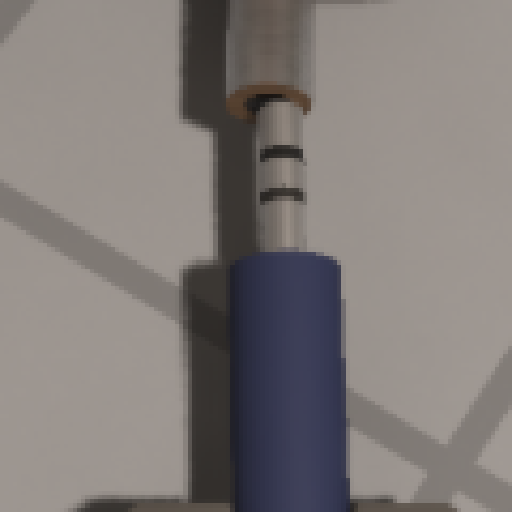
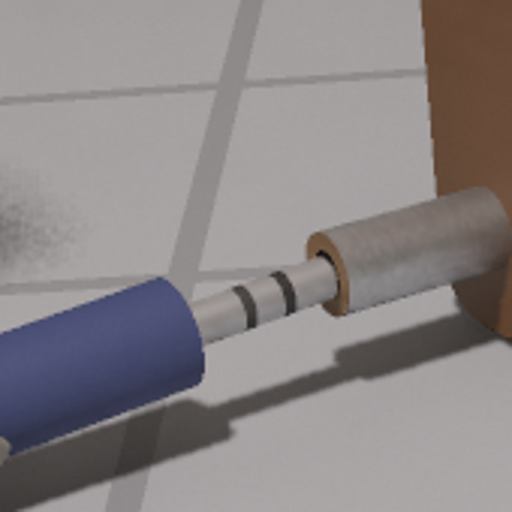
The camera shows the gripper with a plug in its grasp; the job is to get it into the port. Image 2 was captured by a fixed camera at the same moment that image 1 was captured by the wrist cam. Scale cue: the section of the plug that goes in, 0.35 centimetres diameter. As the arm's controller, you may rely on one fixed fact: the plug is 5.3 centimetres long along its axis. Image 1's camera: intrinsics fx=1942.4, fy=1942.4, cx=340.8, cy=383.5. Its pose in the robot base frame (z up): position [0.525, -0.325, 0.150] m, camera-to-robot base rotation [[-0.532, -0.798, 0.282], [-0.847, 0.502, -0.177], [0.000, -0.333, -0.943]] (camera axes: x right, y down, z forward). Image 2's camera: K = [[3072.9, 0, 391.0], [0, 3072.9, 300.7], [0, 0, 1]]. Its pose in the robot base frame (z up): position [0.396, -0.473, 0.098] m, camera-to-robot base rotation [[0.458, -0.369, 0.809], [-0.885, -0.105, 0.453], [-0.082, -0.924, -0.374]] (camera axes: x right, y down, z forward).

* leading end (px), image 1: [280, 105]
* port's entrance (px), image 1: [269, 104]
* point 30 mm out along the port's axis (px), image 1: [264, 462]
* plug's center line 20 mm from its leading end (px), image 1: [286, 343]
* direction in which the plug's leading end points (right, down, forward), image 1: [-0.03, -0.96, 0.29]
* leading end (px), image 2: [330, 276]
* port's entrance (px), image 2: [327, 274]
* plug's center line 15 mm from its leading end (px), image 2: [164, 336]
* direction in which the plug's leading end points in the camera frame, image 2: [0.84, -0.31, 0.45]
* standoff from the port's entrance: 0.2 mm
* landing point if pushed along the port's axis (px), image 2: [333, 275]
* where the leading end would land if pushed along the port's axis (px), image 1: [280, 103]

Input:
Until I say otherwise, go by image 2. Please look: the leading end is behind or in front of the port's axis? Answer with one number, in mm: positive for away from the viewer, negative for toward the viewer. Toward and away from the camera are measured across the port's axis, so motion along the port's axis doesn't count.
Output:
-0.9

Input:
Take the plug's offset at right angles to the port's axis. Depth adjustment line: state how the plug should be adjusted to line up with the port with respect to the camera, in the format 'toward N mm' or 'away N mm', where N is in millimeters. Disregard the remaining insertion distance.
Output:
away 0.9 mm

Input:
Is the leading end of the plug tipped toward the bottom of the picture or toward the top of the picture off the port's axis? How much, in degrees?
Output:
up, 3.4°

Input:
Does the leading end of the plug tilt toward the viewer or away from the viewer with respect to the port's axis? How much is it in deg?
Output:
away, 0.6°

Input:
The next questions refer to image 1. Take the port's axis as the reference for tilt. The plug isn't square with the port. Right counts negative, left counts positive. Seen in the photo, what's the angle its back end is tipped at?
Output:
-2.0°

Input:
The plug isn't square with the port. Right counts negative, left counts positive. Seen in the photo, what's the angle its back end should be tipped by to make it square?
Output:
2.0°
